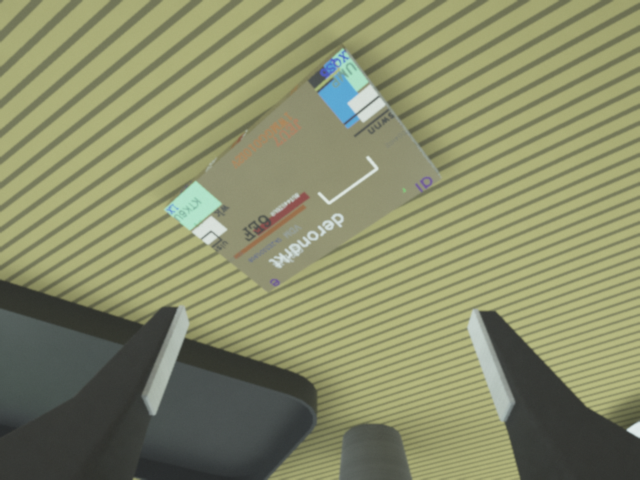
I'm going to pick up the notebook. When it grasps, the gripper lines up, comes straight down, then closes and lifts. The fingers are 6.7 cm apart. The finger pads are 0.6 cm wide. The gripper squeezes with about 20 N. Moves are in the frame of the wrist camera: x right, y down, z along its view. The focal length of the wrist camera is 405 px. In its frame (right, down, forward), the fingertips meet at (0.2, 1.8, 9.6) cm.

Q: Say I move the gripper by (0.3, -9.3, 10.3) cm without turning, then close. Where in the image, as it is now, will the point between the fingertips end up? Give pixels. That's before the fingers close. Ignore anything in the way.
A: (329, 88)

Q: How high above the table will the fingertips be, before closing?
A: 0.5 cm

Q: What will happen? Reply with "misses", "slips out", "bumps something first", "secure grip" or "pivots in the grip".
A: slips out

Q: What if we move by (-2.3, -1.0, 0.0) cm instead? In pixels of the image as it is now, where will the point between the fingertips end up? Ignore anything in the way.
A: (231, 275)

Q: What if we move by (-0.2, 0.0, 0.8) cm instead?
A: (318, 310)

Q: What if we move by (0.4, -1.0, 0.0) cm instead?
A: (344, 273)

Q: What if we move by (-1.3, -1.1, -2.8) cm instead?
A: (250, 279)
